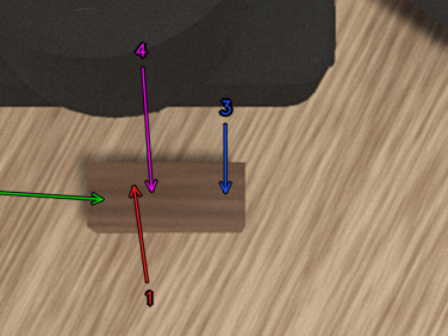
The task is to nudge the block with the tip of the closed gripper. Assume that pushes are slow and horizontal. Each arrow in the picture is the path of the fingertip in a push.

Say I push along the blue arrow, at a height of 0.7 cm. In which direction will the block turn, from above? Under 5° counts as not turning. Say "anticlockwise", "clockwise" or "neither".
clockwise

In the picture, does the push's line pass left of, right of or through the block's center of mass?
Right of it

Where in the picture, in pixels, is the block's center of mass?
(167, 199)
